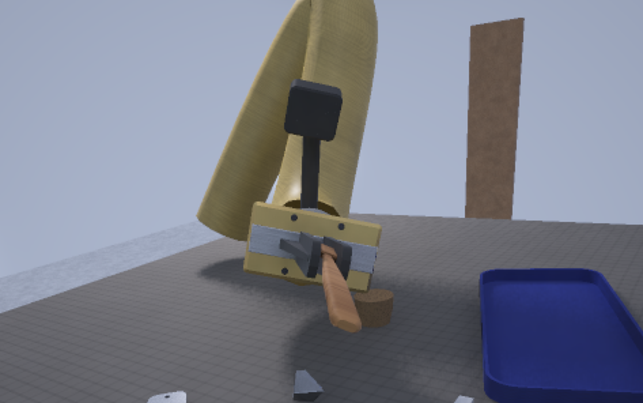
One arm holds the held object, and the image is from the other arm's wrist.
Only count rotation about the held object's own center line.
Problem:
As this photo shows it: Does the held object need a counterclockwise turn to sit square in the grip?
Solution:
Yes

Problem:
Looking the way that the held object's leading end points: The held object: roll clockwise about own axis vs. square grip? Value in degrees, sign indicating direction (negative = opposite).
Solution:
-11.7
